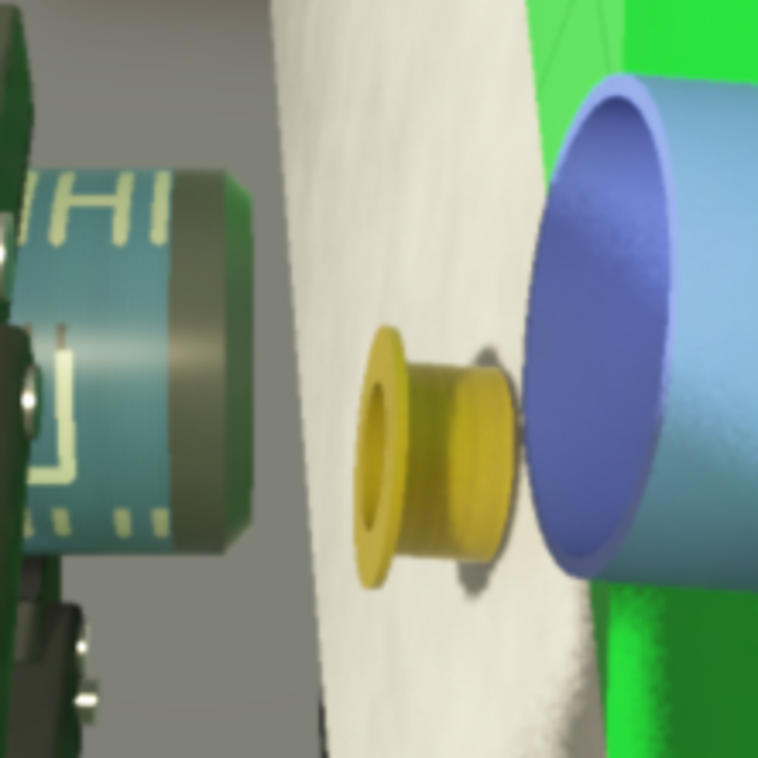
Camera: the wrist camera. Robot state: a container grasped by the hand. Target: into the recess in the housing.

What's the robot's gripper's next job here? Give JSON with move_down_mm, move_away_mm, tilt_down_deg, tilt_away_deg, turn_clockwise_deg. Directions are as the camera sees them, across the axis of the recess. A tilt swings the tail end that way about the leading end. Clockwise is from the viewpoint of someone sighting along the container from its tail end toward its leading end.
{"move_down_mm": -4.6, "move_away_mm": -1.6, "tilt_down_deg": -4, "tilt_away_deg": -3, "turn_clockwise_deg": 0}
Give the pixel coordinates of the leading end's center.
(251, 361)
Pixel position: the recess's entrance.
(587, 327)
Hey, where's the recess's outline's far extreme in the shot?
(528, 327)
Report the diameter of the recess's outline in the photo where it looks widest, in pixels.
463 px
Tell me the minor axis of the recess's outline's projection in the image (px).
137 px
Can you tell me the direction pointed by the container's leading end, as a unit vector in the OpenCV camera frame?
[1.00, 0.00, -0.03]
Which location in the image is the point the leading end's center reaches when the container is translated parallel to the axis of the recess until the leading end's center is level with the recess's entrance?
(576, 385)
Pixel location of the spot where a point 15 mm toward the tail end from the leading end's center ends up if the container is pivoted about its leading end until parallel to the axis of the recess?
(59, 347)
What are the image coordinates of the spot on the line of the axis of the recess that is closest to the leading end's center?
(257, 302)
